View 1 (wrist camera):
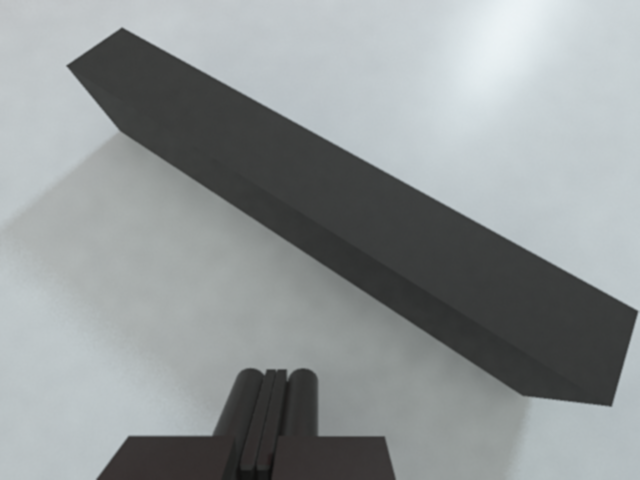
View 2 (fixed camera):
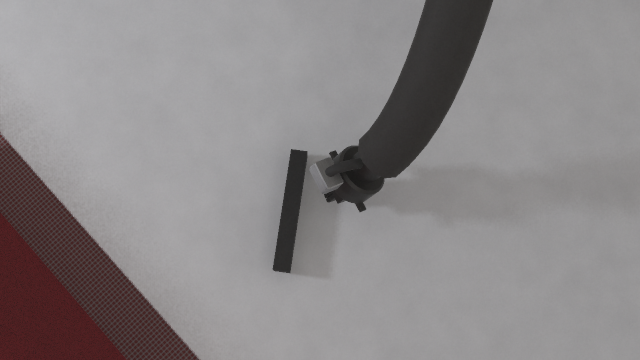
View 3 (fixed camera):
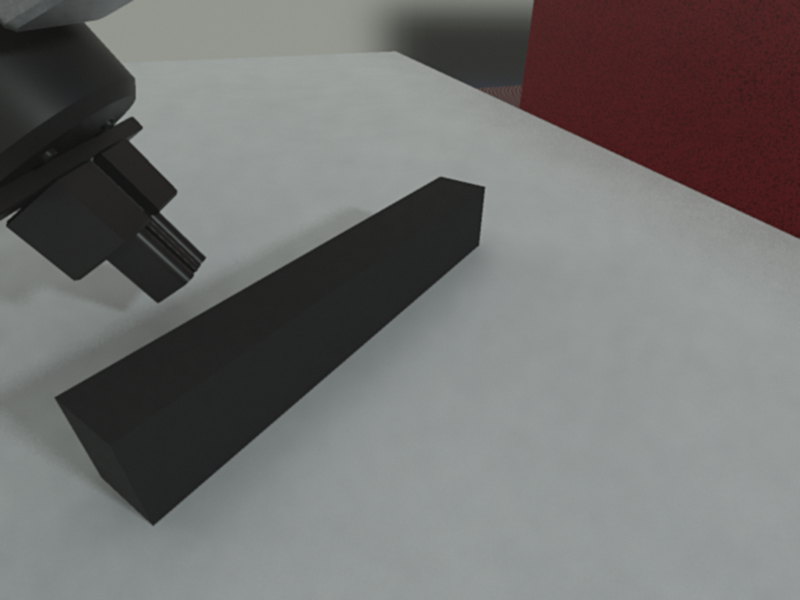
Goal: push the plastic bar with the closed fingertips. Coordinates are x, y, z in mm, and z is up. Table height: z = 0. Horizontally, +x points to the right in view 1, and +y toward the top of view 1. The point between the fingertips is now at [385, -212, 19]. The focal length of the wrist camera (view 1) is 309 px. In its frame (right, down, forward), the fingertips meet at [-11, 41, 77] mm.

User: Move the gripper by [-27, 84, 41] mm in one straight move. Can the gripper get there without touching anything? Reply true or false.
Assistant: true

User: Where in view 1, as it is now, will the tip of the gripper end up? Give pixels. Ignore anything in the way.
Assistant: [158, 14]
